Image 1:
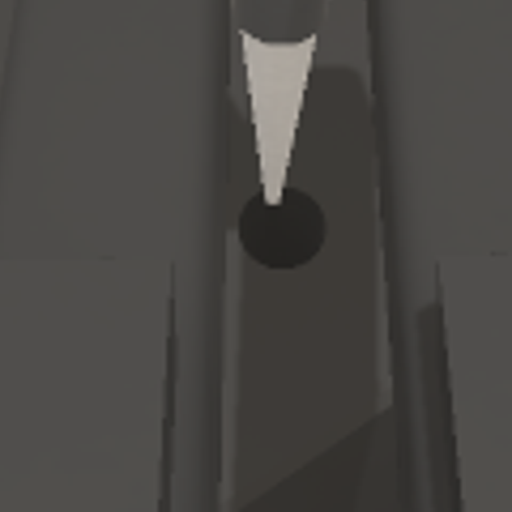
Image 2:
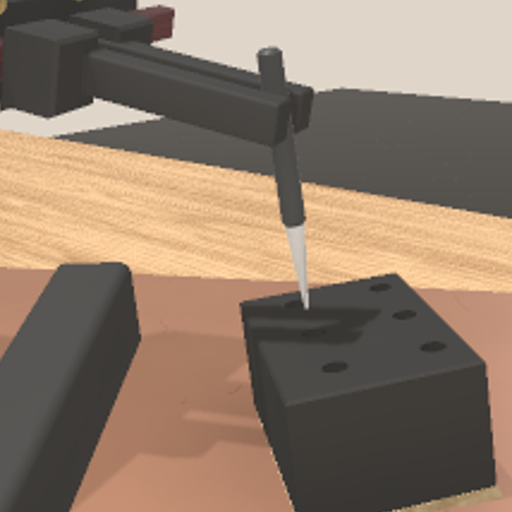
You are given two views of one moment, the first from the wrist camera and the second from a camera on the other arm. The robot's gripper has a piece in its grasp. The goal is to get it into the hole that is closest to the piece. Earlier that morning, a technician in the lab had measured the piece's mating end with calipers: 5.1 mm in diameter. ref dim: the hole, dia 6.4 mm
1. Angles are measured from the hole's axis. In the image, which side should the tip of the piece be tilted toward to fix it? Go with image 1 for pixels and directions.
Right
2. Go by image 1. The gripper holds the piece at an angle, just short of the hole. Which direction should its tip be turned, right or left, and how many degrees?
Right, 2 degrees
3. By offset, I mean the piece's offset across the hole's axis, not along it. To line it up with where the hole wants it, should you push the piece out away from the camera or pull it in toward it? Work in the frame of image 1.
Push out
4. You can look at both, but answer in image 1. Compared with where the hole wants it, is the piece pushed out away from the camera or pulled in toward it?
Pulled in
